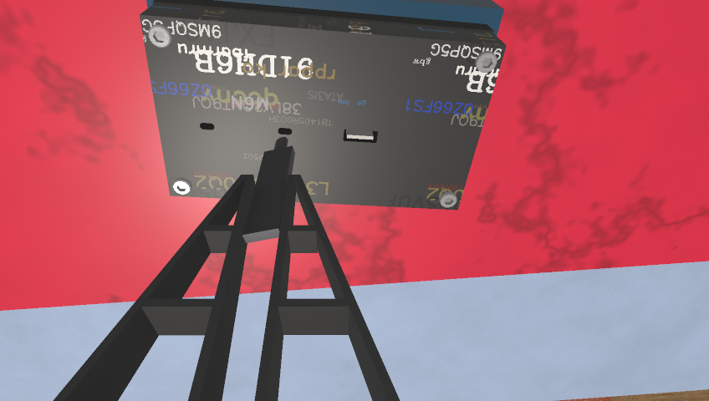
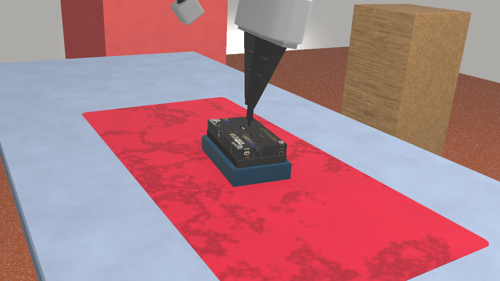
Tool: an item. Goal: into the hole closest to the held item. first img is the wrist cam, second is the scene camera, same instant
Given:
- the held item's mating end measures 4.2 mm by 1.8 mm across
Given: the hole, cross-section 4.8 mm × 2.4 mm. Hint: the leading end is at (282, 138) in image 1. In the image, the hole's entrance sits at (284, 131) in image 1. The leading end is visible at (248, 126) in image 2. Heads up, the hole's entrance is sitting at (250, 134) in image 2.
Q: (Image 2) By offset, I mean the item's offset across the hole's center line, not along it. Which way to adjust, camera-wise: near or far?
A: Far.
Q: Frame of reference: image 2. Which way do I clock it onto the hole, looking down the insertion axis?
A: Clockwise
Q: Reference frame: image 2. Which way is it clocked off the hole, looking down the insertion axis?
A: Counterclockwise
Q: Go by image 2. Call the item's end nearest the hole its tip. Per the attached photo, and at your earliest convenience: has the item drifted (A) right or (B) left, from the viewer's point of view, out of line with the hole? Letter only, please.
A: B
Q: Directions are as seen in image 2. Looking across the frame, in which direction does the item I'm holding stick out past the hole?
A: To the left.
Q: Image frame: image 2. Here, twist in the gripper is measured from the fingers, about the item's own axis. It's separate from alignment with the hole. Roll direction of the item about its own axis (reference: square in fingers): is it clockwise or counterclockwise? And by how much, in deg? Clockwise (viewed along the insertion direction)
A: 13° counterclockwise
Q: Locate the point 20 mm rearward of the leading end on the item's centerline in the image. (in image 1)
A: (275, 172)
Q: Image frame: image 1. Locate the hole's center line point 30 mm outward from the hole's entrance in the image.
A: (278, 177)
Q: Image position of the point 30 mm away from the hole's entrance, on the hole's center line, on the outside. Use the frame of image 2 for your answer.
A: (251, 112)
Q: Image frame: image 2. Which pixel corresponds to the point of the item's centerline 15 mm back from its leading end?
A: (249, 115)
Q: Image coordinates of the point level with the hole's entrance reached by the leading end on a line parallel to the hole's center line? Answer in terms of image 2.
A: (248, 134)
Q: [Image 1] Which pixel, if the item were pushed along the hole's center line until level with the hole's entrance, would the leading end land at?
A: (285, 122)
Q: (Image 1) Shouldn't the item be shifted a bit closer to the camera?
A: No
